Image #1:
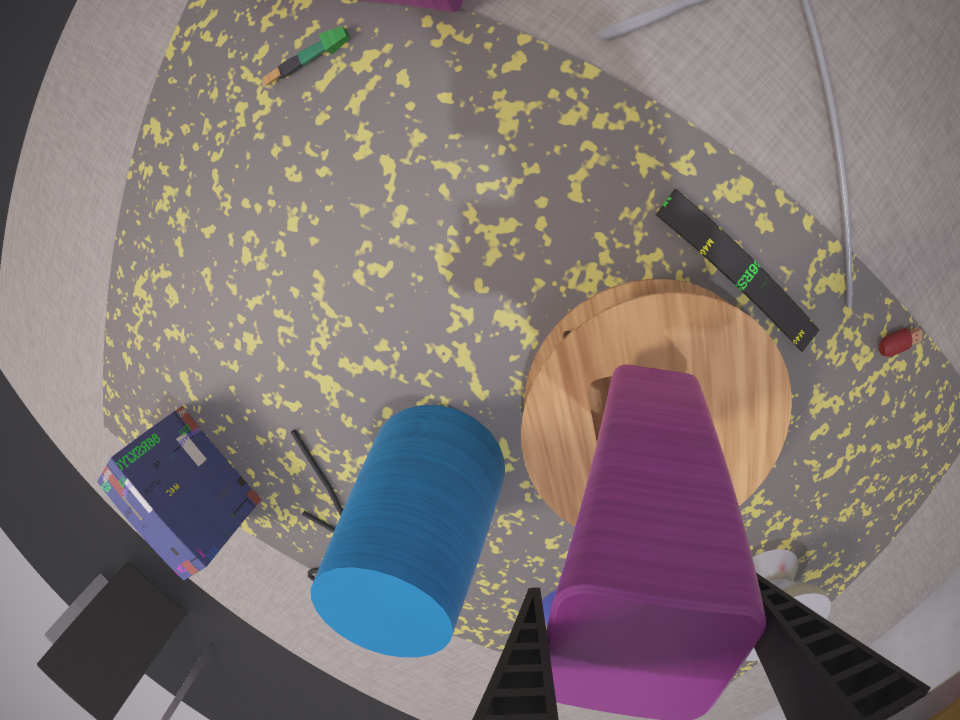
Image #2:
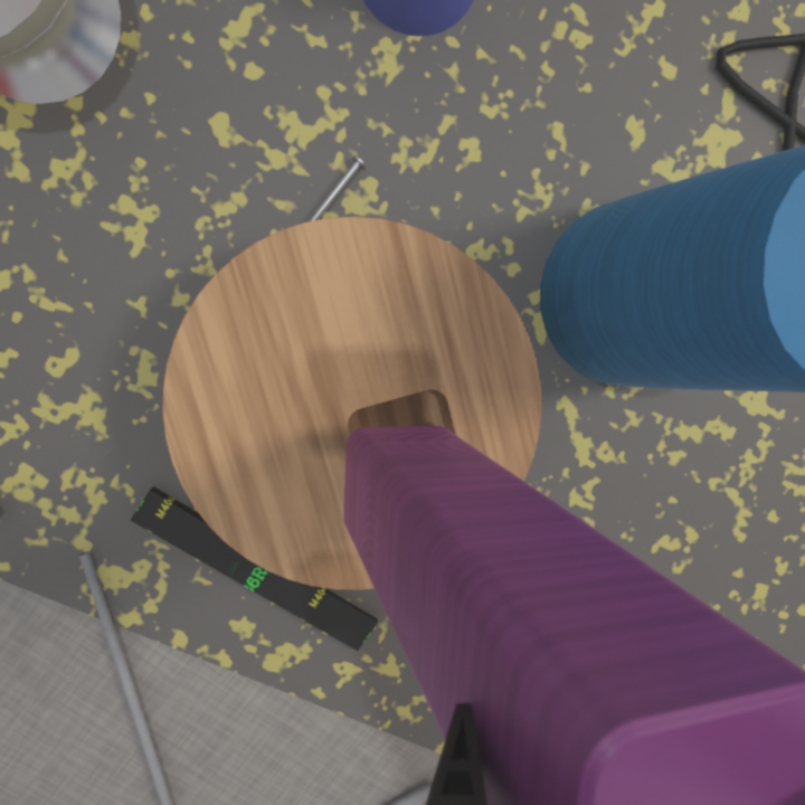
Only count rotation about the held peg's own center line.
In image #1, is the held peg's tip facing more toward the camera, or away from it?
away
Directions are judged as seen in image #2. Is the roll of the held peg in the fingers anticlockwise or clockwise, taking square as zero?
clockwise
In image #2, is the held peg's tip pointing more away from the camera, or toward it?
away
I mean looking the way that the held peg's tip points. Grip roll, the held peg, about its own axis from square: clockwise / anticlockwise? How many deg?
clockwise, 5 deg
